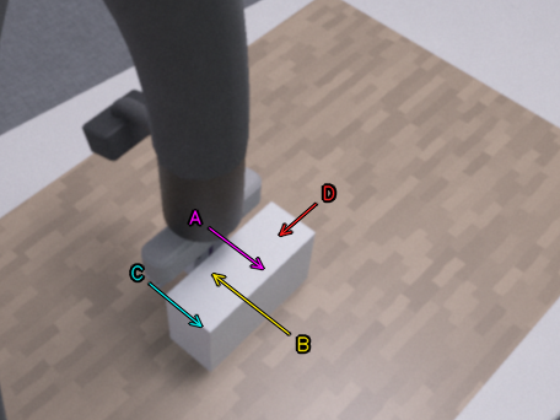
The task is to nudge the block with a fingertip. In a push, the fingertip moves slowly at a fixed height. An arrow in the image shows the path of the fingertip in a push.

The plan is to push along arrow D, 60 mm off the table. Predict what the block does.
It slides along with almost no turn.
